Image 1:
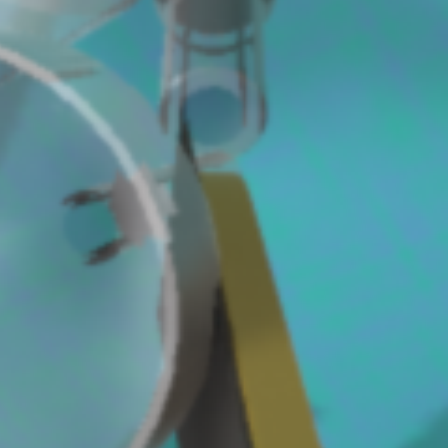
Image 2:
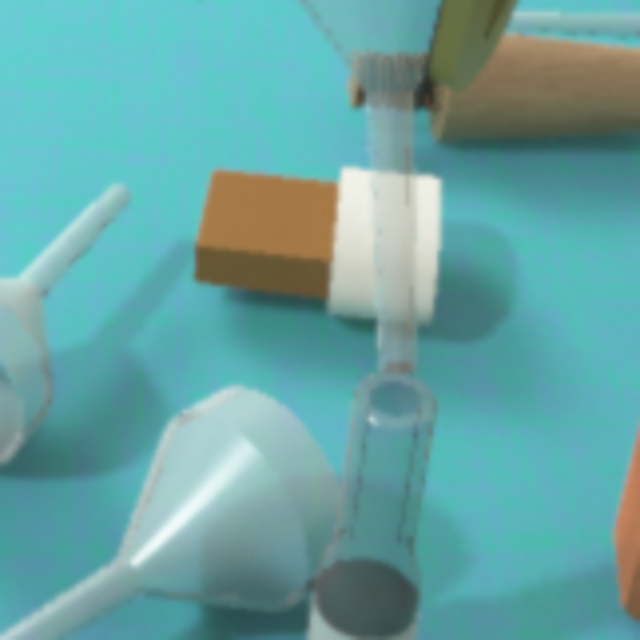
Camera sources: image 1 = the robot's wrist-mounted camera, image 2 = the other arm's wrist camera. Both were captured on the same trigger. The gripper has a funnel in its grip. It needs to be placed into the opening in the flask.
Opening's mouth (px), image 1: (212, 116)
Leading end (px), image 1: (218, 174)
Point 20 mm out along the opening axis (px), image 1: (211, 203)
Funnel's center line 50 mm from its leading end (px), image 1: (46, 244)
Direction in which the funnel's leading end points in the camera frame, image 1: [0.46, -0.10, 0.88]
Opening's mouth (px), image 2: (395, 398)
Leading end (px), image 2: (398, 370)
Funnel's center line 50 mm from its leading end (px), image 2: (387, 22)
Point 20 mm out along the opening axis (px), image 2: (411, 291)
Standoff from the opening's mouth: 0.0082 m
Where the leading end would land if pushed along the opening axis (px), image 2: (392, 413)
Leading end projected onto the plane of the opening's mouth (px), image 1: (218, 140)
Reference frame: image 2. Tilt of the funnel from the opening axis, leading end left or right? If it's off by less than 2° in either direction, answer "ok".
Right
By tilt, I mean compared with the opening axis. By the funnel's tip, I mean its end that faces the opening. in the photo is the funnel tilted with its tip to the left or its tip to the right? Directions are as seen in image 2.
right
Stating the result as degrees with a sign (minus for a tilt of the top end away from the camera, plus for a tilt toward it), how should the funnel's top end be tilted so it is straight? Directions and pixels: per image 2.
+25°
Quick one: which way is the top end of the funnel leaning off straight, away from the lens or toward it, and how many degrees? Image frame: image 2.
Away from the lens, 25°
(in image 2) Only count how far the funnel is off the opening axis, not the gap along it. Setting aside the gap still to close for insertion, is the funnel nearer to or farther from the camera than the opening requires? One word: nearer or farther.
nearer
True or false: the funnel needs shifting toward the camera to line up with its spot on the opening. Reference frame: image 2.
False
